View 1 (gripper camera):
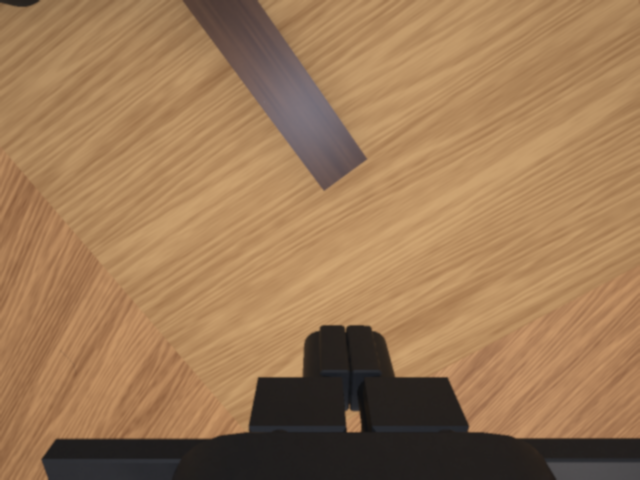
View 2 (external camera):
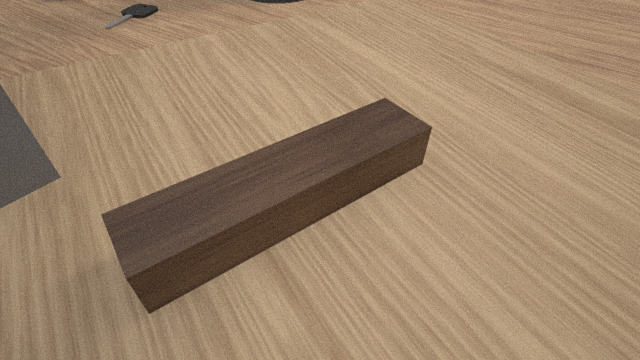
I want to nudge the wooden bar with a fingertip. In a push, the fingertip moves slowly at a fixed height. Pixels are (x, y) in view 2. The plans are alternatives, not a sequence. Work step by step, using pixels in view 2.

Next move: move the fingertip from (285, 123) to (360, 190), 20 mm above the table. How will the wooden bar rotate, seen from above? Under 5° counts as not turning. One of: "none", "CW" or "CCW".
Center of mass: (290, 184)
Looking along the push, its line passes 19 mm left of the center of mass.
Pushing on the left turns it clockwise.
Answer: CW

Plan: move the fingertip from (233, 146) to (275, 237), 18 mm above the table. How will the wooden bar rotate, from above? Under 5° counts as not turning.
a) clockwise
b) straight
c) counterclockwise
Center of mass: (290, 184)
Looking along the push, its line passes 17 mm right of the center of mass.
Pushing on the right turns it counterclockwise.
Answer: c

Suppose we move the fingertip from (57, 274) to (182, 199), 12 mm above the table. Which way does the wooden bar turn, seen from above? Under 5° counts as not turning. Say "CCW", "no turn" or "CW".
Center of mass: (290, 184)
Looking along the push, its line passes 29 mm left of the center of mass.
Pushing on the left turns it clockwise.
Answer: CW
